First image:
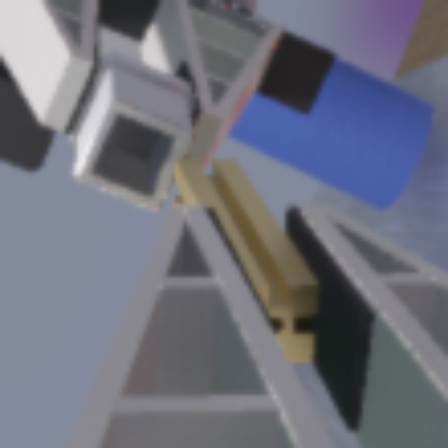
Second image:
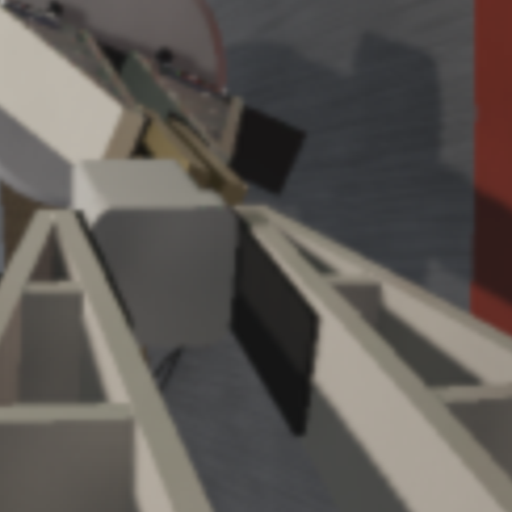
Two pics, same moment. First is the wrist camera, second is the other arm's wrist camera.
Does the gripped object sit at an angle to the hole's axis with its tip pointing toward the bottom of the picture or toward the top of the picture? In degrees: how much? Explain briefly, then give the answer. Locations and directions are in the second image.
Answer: Tip at [205, 207]
50 mm back along its center line: [155, 145]
If it were straight, that would be at [142, 125]
The difference has a component of 18.6 px toward the bottom of the picture
At about 5.21 px/mm, that's 18.6 / 5.21 = 3.6 mm
Its back end leans asin(3.6 / 50) = 4° that way, so its tip points toward the top of the picture
Final answer: 4° up

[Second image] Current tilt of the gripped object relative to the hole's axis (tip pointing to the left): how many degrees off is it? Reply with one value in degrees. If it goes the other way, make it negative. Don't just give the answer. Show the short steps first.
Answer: Tip at [205, 207]
50 mm back along its center line: [155, 145]
If it were straight, that would be at [142, 125]
The difference has a component of 14.7 px to the right
At about 5.16 px/mm, that's 14.7 / 5.16 = 2.8 mm
Its back end leans asin(2.8 / 50) = 3° that way, so its tip points to the left
Final answer: 3

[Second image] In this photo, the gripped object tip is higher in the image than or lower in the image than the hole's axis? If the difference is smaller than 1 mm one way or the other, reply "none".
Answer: none

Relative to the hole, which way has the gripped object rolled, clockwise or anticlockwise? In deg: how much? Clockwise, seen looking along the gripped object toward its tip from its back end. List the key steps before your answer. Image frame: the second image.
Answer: Across its tip, its midline runs from [191, 237] to [219, 176]
Matched to the hole, that would run from [203, 239] to [206, 173]
So it's rolled about 23° anticlockwise
Final answer: 23° anticlockwise
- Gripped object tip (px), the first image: [203, 187]
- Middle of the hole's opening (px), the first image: [134, 156]
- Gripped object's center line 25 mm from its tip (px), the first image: [230, 237]
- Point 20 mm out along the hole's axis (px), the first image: [138, 197]
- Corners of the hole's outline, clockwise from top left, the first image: [116, 112], [180, 139], [152, 199], [89, 173]
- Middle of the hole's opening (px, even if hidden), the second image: [125, 210]
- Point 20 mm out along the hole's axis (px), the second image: [103, 172]
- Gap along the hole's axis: 1.3 mm
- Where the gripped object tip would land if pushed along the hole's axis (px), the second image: [207, 209]
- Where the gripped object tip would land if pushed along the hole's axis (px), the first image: [203, 184]
